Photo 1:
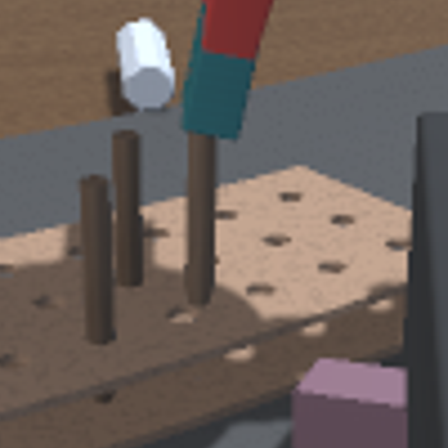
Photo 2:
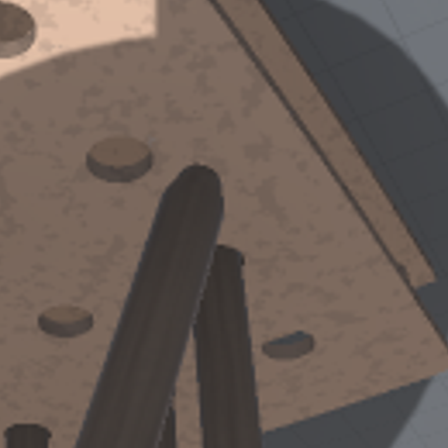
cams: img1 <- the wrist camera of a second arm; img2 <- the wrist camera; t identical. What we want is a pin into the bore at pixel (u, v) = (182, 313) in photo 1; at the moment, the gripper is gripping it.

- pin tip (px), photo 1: x=198, y=304
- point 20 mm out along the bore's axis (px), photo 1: x=181, y=230
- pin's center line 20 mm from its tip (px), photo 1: x=201, y=212
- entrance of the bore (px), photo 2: x=119, y=160
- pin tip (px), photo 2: x=200, y=180
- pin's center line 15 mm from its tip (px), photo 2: x=165, y=294
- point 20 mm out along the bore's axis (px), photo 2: x=126, y=319
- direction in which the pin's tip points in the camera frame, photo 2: [0.29, -0.71, 0.64]
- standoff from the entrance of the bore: 6 mm
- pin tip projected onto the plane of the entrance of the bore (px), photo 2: x=196, y=138
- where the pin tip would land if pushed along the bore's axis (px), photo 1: x=199, y=328
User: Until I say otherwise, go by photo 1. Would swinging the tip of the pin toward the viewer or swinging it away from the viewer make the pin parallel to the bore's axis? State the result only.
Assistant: away
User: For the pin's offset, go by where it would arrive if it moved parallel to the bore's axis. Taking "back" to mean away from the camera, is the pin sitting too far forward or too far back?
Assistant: too far forward
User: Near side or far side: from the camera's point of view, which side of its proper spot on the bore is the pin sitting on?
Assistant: Near side
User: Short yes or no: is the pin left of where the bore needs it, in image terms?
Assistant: No
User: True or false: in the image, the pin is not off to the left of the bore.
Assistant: True
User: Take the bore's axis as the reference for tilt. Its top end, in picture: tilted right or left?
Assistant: right
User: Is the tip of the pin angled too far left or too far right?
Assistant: Too far left
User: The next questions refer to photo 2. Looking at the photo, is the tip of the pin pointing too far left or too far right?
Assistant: It's pointing too far right.
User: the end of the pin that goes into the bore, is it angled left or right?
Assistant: right
